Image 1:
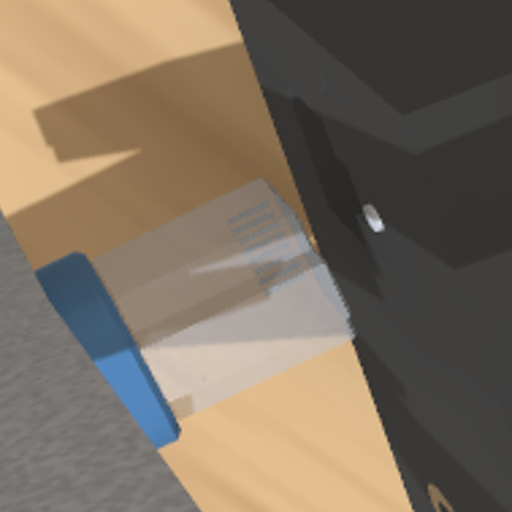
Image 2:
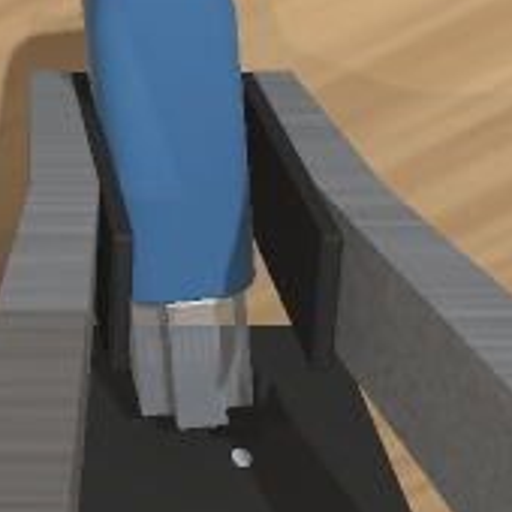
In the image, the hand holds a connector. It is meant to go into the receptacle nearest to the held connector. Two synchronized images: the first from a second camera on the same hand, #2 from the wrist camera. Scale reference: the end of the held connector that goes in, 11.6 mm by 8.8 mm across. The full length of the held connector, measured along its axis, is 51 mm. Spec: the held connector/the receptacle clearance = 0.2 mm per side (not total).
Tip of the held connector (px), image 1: (309, 254)
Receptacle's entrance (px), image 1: (326, 165)
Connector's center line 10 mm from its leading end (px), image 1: (190, 311)
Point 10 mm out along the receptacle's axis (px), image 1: (204, 213)
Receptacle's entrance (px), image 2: (225, 398)
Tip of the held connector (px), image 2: (191, 389)
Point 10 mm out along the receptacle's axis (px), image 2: (227, 320)
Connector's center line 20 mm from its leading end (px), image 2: (176, 225)
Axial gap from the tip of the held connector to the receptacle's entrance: 4 mm
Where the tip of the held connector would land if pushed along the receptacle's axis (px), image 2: (190, 423)
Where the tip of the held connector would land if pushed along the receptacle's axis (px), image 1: (362, 234)
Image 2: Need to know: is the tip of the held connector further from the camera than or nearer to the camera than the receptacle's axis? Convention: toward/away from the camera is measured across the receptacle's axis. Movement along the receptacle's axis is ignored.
Nearer
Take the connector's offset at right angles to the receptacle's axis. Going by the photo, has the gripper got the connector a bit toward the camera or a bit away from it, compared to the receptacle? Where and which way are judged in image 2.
A bit toward the camera, 4 mm.
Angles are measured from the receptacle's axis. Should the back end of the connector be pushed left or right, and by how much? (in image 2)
Right, 5°
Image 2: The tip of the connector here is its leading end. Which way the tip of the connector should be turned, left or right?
It should be turned to the left.
